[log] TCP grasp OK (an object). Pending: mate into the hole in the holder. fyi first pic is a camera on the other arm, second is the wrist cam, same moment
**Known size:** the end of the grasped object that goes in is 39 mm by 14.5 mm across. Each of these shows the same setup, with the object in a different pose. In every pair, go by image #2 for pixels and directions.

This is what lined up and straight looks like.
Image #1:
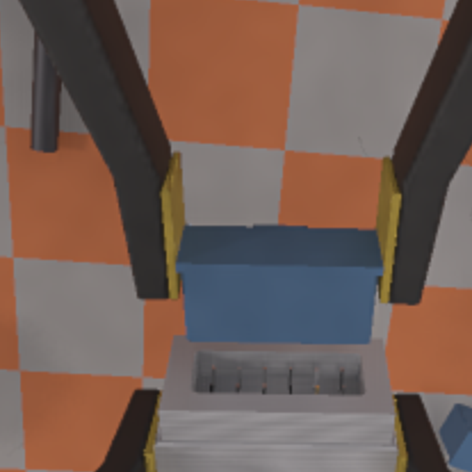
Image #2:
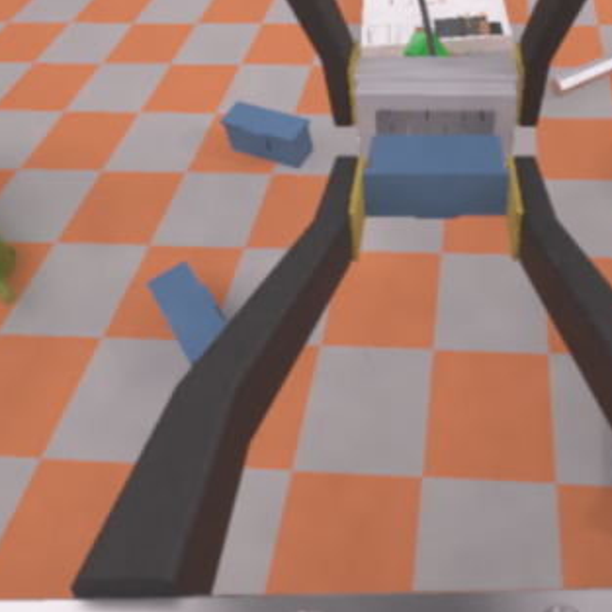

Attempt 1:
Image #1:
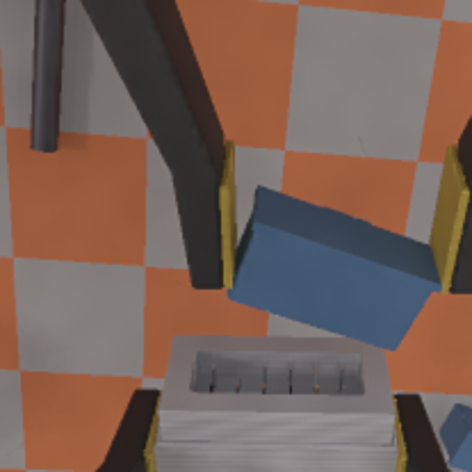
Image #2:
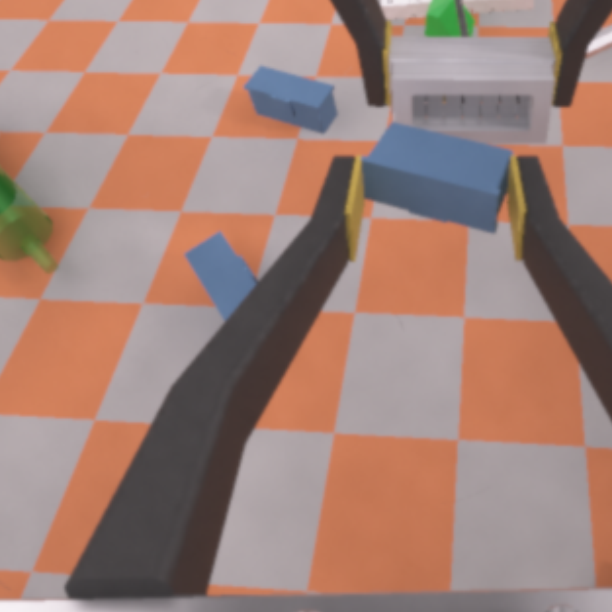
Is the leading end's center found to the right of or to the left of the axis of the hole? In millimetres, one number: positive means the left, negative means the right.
7.5

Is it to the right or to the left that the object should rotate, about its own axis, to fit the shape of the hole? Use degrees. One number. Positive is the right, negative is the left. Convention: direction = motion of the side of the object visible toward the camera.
0

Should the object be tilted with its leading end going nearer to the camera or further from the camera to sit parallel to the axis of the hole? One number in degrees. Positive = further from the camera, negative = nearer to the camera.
-2

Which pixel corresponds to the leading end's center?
(450, 153)

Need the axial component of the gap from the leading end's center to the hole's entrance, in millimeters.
16.8 mm
